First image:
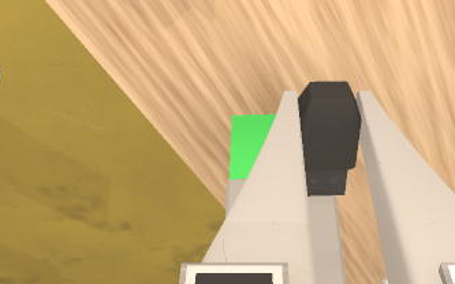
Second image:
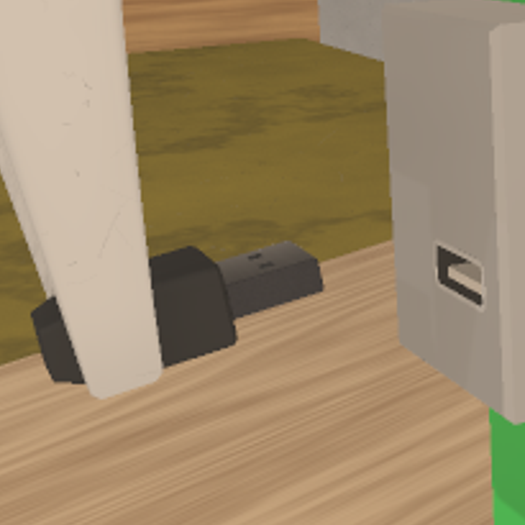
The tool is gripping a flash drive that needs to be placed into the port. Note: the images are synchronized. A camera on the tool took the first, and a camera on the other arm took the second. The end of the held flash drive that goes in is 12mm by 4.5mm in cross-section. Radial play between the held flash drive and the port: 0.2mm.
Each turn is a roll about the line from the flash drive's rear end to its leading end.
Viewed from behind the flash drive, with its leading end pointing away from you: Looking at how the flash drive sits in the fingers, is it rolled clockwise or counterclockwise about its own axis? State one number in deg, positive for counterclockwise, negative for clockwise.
+2
